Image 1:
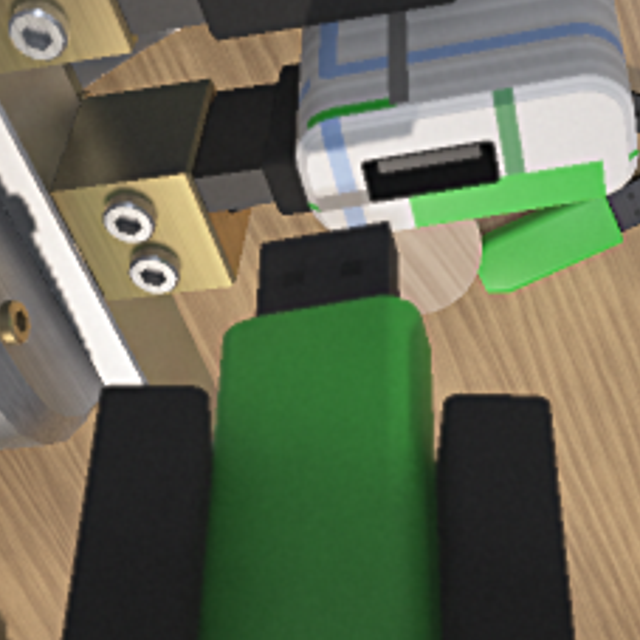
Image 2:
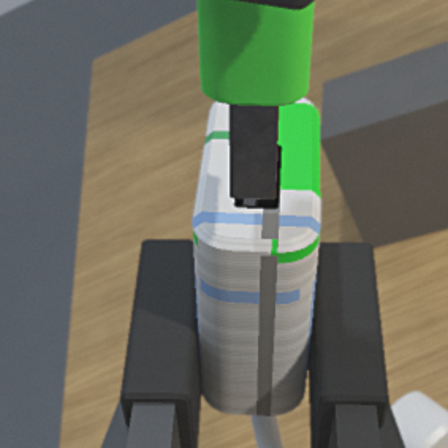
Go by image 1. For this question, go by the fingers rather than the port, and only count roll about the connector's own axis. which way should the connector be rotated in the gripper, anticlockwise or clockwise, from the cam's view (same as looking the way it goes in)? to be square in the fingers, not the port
clockwise

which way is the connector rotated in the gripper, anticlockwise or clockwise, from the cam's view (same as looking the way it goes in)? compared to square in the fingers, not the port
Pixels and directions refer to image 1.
anticlockwise

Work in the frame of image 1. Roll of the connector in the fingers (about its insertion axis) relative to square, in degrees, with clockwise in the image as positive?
-15°

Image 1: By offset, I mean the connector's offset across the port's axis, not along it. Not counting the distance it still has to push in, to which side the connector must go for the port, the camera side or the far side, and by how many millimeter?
To the camera side, 2 mm.

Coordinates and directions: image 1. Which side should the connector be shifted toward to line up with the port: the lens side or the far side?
the lens side

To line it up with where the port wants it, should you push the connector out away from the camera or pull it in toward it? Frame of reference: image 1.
Pull in

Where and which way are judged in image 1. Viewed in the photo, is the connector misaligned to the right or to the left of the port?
Left
